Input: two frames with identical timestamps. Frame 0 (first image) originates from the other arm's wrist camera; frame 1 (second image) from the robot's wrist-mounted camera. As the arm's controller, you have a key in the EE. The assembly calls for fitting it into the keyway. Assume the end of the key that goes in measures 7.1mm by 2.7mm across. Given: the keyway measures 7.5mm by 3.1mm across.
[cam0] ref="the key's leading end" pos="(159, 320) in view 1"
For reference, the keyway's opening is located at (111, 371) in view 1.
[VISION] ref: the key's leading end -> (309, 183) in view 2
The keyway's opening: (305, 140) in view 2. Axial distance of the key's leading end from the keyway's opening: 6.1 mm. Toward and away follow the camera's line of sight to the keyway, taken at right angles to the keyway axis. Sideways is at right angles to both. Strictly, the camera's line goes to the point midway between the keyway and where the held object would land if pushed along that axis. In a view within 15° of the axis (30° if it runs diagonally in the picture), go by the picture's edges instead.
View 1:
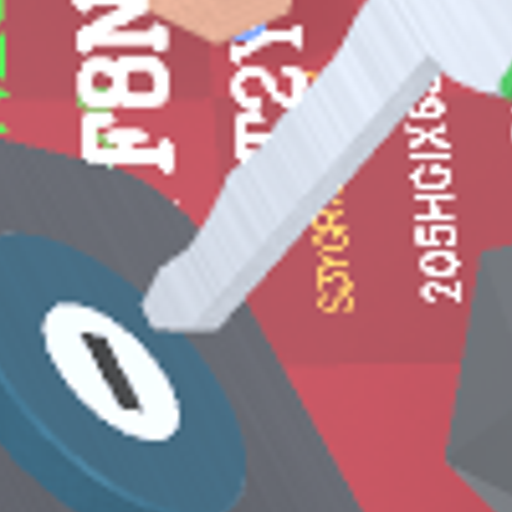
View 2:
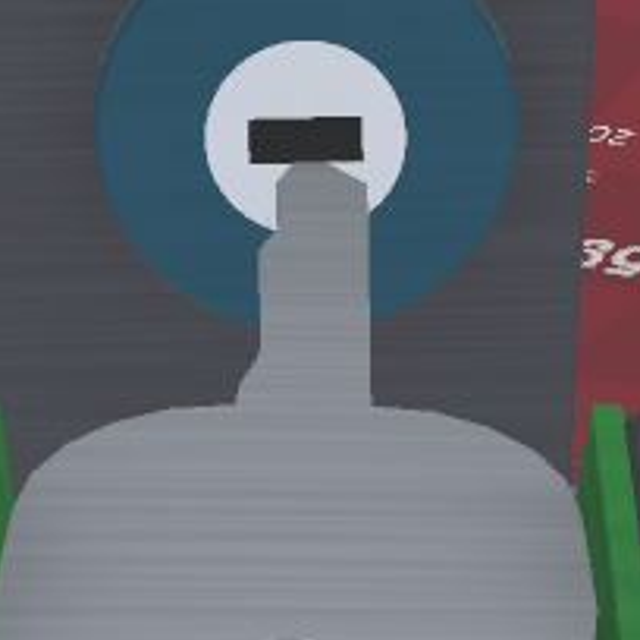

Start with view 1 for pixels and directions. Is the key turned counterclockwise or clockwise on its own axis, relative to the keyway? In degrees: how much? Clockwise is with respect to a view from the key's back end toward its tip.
2° clockwise

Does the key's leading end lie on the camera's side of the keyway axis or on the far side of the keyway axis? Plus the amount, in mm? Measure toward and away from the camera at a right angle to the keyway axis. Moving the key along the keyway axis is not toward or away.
0.6 mm to the camera's side

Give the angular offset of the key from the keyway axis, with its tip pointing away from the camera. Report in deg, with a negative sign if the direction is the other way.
+2
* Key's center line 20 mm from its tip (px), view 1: (326, 125)
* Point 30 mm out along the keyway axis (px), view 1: (376, 90)
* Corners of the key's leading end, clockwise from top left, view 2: (292, 162), (327, 163), (326, 203), (292, 203)
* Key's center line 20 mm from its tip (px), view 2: (304, 339)
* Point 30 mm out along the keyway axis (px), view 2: (304, 346)
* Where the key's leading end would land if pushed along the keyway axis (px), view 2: (309, 147)
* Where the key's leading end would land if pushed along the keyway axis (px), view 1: (109, 374)

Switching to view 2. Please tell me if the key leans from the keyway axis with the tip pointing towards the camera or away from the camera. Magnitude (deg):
3° towards

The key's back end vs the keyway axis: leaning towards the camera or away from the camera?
Away
